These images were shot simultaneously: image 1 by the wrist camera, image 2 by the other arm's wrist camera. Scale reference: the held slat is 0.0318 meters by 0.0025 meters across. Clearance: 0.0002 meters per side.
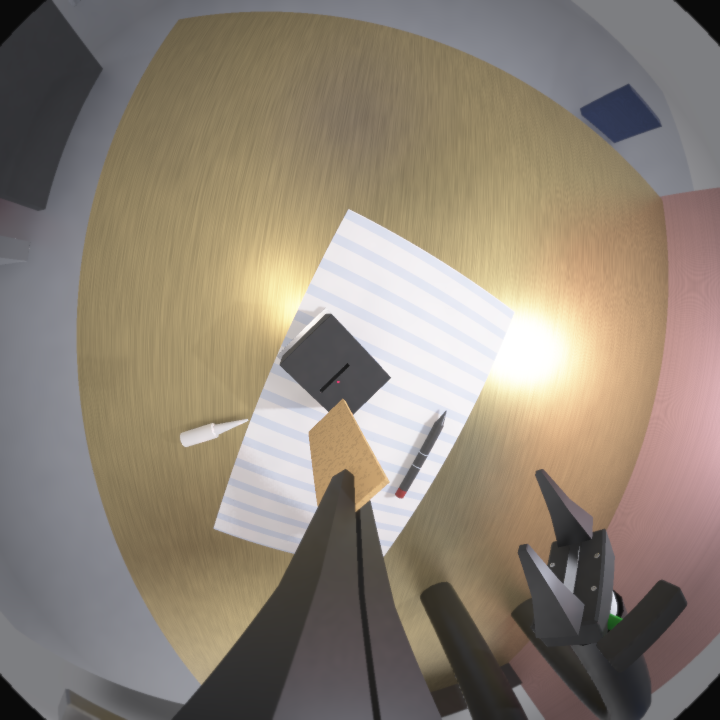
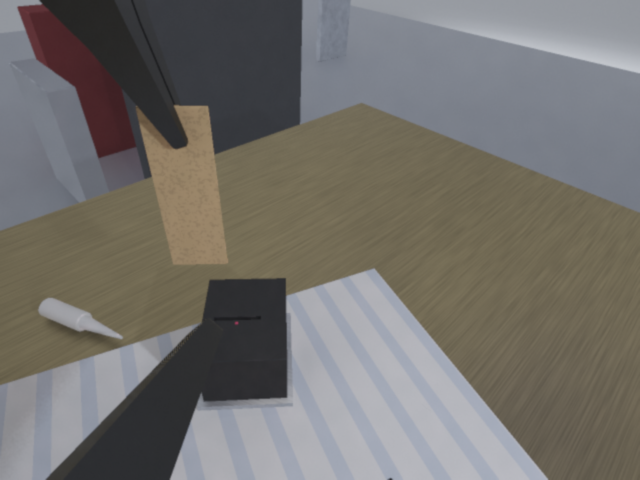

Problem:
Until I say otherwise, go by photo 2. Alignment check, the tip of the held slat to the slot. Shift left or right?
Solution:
Right

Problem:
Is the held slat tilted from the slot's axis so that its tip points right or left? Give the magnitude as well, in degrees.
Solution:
0°

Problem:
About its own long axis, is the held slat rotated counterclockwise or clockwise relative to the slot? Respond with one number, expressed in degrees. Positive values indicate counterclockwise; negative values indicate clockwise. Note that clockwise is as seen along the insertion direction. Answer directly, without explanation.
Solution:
0
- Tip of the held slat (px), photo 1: (326, 416)
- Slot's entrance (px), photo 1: (334, 378)
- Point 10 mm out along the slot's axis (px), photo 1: (336, 380)
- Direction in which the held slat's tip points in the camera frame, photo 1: [-0.20, -0.16, 0.97]
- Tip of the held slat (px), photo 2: (200, 262)
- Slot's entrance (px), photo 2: (237, 318)
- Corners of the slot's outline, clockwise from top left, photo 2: (213, 317), (260, 315), (260, 319), (213, 320)
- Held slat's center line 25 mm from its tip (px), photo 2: (194, 230)
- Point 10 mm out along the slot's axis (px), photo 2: (236, 308)
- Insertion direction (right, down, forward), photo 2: [-0.05, 0.77, 0.63]
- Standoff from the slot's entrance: 53.8 mm
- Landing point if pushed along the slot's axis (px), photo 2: (211, 320)
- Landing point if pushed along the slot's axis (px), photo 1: (320, 393)
